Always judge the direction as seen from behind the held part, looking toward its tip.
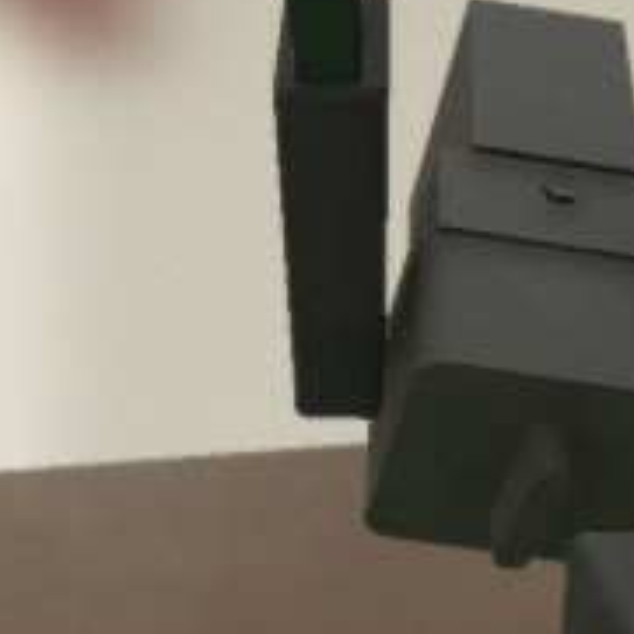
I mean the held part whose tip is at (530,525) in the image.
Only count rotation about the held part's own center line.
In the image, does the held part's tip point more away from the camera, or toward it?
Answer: Toward
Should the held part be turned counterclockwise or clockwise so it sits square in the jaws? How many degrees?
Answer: Clockwise, 11.1 degrees
